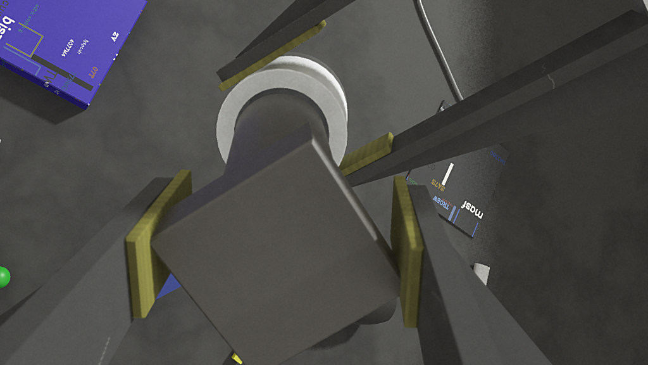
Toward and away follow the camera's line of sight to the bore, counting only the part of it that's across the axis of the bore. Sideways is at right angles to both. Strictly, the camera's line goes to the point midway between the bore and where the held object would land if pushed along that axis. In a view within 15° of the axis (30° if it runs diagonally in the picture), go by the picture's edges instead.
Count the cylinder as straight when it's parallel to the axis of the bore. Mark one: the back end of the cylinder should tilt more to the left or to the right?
left
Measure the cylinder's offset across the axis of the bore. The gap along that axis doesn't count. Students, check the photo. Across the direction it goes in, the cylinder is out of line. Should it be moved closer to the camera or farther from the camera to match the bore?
Closer
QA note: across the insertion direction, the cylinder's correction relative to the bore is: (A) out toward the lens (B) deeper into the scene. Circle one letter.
A
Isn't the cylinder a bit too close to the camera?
No
